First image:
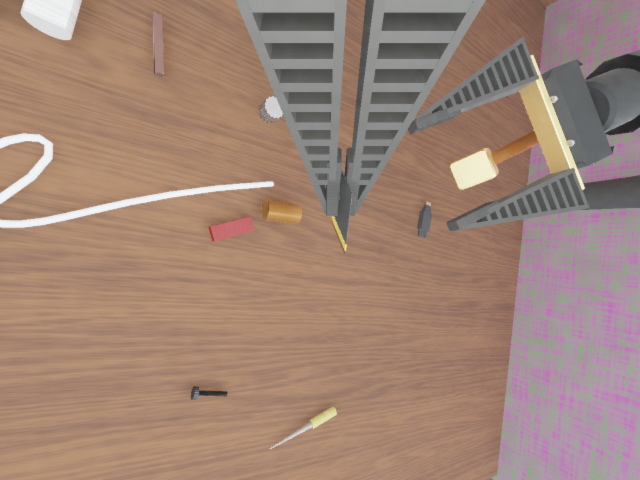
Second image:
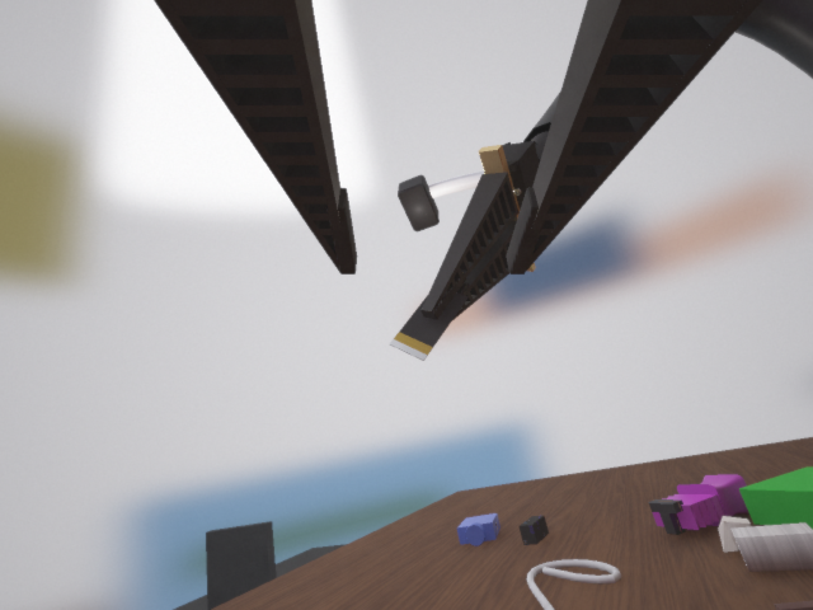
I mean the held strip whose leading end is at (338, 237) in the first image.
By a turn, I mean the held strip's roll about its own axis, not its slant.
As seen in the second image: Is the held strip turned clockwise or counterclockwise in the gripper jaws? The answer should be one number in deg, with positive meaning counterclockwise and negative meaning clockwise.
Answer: -17
